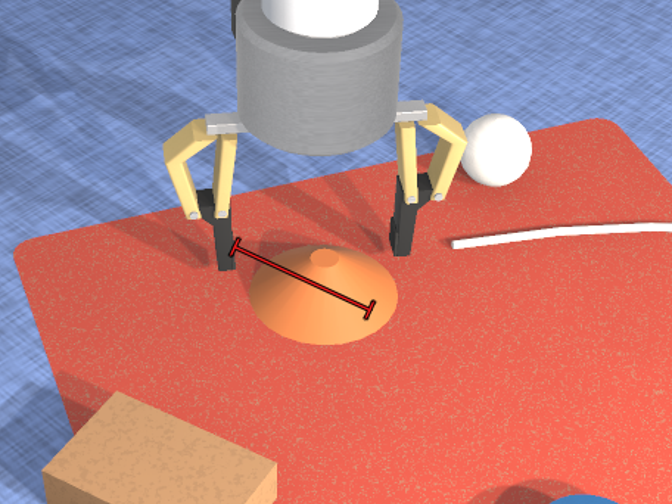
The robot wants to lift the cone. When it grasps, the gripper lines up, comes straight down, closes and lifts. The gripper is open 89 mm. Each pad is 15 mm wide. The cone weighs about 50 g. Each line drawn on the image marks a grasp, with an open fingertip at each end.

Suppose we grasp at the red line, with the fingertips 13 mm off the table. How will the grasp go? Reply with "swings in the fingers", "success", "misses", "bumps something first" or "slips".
slips
